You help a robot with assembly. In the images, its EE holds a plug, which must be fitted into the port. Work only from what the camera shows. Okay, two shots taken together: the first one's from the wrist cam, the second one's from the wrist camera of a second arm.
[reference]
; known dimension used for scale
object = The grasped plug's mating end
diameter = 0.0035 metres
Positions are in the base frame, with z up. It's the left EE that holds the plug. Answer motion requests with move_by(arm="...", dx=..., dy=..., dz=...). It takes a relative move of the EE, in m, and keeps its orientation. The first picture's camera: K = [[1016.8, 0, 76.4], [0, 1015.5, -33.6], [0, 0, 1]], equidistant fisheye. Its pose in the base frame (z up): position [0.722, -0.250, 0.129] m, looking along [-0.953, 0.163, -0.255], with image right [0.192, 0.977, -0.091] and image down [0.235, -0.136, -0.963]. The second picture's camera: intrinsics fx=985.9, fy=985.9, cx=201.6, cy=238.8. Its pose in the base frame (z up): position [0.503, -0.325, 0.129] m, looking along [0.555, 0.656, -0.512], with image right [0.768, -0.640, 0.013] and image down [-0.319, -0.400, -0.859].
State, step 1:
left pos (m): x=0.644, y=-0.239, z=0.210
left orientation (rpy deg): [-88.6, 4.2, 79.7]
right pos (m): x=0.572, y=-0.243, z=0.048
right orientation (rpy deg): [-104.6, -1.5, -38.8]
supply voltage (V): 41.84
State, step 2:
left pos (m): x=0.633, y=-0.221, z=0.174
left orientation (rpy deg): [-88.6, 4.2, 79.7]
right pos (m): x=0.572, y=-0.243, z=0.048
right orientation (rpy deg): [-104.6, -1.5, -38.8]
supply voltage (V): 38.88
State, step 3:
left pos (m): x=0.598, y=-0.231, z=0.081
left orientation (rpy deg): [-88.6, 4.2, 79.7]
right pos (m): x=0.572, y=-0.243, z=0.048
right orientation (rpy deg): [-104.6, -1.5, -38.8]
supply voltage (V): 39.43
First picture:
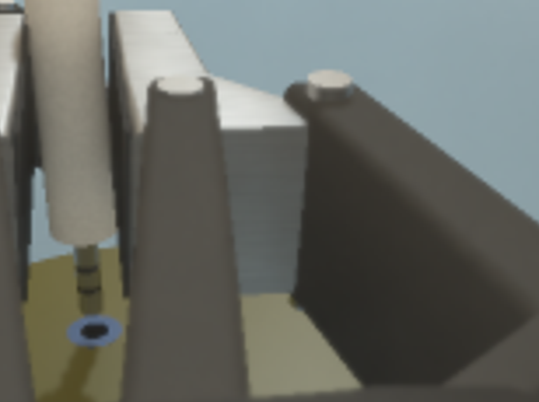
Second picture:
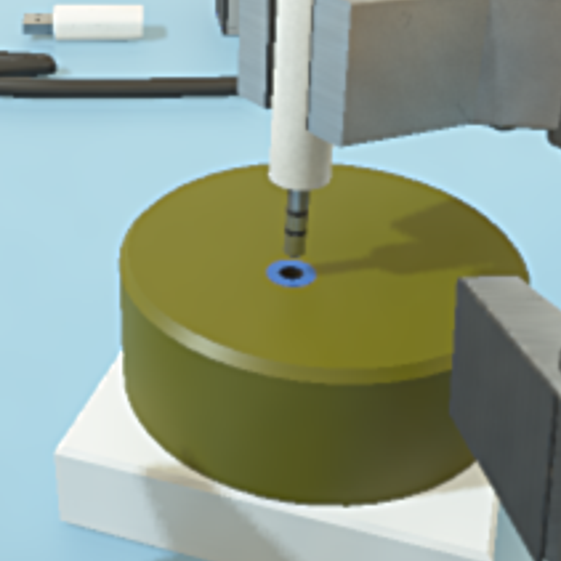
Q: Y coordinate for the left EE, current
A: -0.231
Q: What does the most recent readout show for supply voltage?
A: 39.43 V
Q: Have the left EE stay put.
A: move_by(arm="left", dx=0.000, dy=0.000, dz=0.000)
